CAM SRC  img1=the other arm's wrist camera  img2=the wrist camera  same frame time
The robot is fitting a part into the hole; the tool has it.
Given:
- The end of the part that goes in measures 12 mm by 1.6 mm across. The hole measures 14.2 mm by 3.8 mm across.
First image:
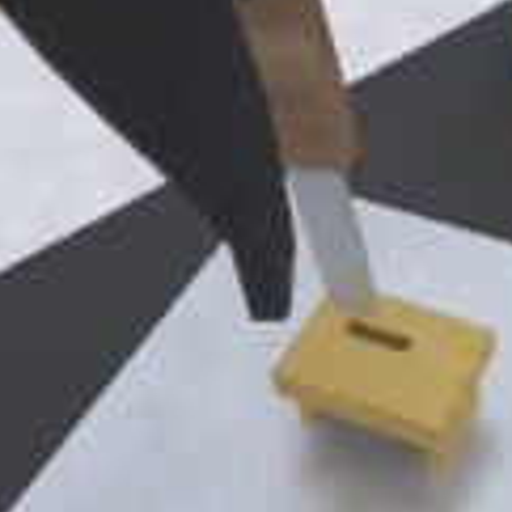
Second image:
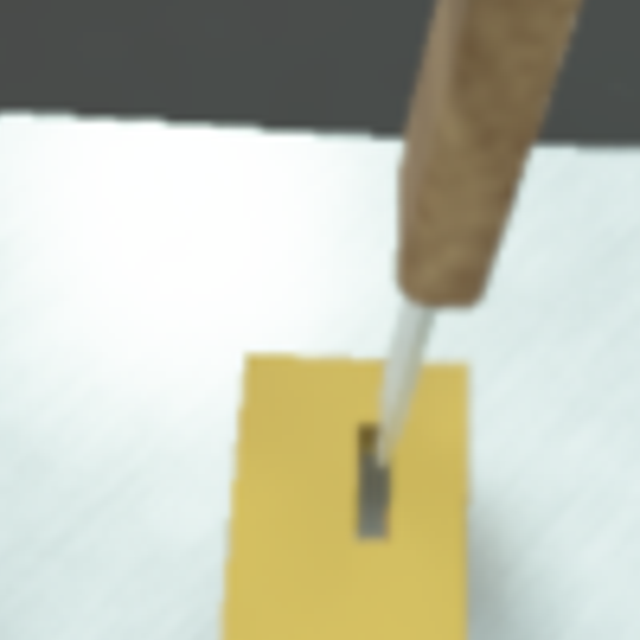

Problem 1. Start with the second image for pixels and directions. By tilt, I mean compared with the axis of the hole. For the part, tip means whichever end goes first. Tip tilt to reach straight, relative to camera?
14° away from the camera.
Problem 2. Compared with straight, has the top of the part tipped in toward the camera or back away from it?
It has tipped 14 degrees back away from the camera.
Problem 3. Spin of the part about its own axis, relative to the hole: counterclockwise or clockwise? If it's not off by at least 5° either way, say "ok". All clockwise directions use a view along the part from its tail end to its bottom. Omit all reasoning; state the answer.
ok
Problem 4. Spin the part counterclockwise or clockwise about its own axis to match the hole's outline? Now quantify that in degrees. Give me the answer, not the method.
0°
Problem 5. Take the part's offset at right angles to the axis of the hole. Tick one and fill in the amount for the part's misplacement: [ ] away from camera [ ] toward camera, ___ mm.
Away from camera, 4.8 mm
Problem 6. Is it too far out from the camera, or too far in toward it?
Too far out from the camera, 4.8 mm.
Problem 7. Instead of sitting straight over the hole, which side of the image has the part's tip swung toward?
Left
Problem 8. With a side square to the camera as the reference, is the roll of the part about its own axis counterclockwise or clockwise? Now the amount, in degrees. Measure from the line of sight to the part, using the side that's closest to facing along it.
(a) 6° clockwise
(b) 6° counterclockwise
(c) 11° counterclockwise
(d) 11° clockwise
c
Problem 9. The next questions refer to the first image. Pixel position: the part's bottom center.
(357, 313)
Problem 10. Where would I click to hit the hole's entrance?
(378, 335)
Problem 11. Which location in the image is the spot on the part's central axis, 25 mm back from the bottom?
(326, 210)
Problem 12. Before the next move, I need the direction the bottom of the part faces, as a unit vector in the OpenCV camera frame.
[0.21, 0.83, 0.52]
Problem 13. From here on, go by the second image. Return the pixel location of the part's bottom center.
(382, 432)
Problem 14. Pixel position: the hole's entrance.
(373, 481)
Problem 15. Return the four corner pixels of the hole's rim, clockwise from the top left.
(359, 424), (392, 425), (387, 540), (354, 538)
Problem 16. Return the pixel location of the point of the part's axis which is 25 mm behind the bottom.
(419, 301)
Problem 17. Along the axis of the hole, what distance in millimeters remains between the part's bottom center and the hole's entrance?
3.7 mm
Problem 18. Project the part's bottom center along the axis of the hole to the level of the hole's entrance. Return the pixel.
(383, 443)
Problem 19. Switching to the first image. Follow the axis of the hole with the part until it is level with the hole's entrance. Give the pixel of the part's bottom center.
(359, 325)
